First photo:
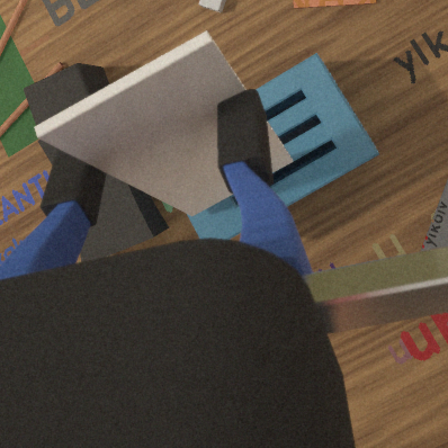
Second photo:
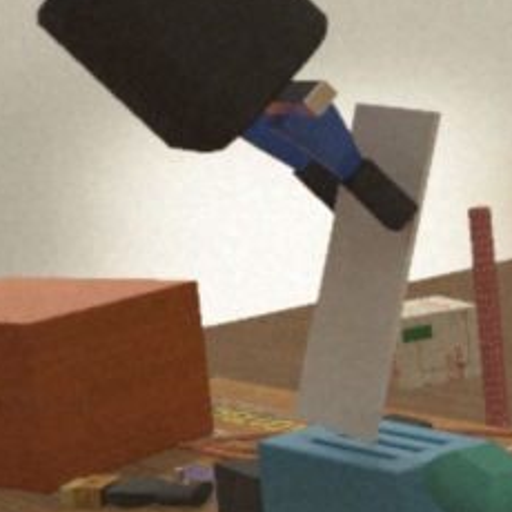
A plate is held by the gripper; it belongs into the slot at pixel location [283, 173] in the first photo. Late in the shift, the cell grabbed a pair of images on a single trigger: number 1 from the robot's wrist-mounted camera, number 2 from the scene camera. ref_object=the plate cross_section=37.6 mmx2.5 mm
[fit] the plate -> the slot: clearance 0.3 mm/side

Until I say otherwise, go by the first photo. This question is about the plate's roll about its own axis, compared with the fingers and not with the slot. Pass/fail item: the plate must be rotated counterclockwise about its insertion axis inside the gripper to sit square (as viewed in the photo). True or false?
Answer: False
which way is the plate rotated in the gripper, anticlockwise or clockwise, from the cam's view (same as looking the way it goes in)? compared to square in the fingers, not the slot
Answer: anticlockwise
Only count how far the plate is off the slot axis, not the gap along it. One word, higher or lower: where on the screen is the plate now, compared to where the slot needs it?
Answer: lower
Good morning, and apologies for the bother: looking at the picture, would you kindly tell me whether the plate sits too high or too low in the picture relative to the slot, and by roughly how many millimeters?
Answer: Too low, by 4.0 mm
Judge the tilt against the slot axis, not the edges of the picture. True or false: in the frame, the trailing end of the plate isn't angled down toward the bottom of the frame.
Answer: True
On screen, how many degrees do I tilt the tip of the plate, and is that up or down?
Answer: 17.4°, up
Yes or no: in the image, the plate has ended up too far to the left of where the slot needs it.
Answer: Yes
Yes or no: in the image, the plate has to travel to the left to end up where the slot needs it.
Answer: No
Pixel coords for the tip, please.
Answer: (241, 185)
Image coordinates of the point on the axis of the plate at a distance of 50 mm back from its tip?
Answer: (196, 148)
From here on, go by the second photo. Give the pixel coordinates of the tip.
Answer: (333, 430)
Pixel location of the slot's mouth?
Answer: (354, 449)
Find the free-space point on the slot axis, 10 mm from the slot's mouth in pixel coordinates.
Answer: (351, 415)
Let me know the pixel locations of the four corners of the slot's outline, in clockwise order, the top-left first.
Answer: (310, 441), (318, 439), (401, 456), (393, 459)
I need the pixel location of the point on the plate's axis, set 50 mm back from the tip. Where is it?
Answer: (366, 266)
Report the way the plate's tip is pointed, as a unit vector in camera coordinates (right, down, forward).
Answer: [-0.19, 0.98, 0.00]
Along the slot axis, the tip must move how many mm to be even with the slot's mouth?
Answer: 3.2 mm
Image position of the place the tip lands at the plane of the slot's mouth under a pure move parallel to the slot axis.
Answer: (334, 440)
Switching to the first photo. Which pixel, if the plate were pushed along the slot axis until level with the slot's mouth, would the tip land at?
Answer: (242, 184)
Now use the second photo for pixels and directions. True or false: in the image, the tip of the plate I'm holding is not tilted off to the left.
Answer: False
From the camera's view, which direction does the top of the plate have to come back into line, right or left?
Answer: Left
